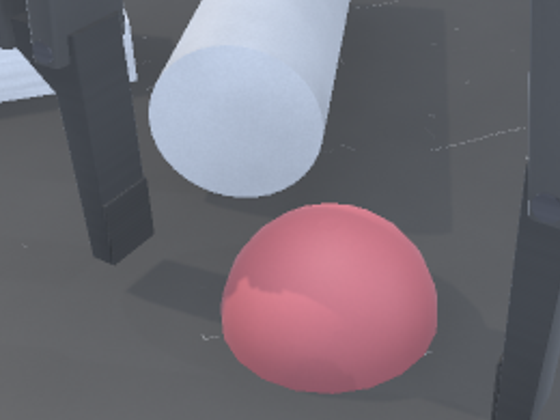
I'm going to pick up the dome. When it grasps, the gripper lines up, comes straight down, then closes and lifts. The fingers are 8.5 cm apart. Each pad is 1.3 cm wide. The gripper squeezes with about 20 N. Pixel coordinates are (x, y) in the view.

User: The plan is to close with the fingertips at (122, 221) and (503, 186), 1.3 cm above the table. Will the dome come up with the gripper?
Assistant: No
